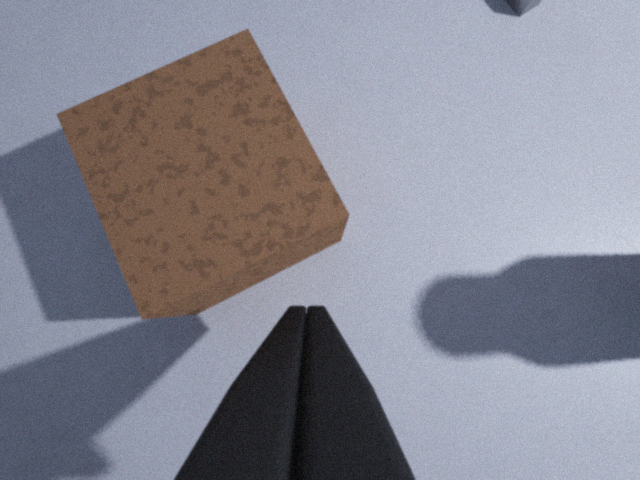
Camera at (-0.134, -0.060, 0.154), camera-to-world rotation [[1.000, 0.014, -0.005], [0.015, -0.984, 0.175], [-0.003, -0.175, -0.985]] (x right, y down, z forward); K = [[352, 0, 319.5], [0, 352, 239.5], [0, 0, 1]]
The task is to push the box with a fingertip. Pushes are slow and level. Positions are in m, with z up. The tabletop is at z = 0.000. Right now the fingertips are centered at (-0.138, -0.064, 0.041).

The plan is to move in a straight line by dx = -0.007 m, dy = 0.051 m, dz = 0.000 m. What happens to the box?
It slides, and turns counterclockwise by about 30° (seen from above).
